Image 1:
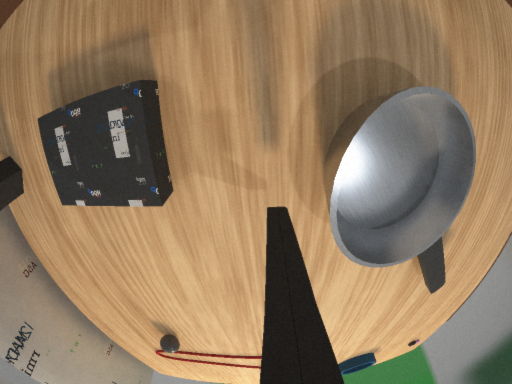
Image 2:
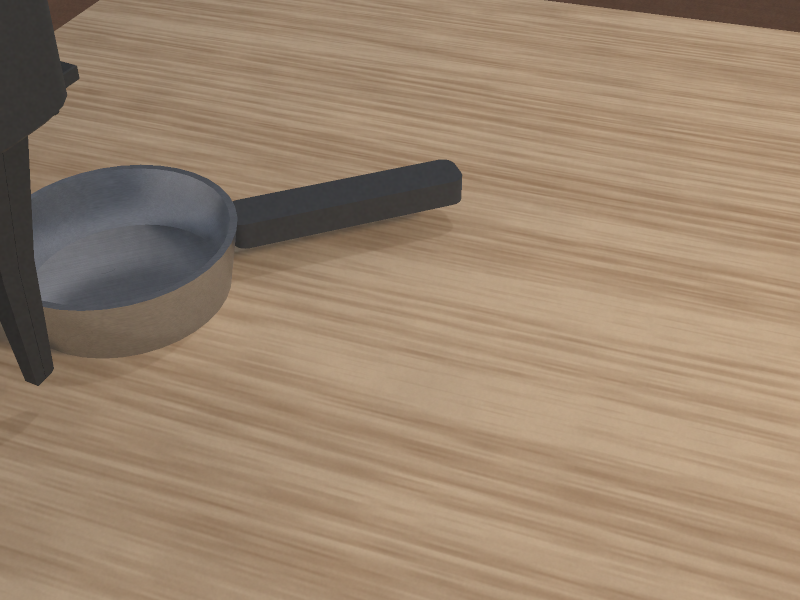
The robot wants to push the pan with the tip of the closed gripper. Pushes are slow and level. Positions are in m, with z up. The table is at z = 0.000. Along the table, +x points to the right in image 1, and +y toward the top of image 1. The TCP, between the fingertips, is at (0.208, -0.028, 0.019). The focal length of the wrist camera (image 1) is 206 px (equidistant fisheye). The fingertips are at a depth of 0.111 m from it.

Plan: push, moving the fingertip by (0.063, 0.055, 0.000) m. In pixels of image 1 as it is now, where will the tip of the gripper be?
(397, 118)

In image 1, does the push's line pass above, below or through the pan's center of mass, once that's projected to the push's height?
Above it

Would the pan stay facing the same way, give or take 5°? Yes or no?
No
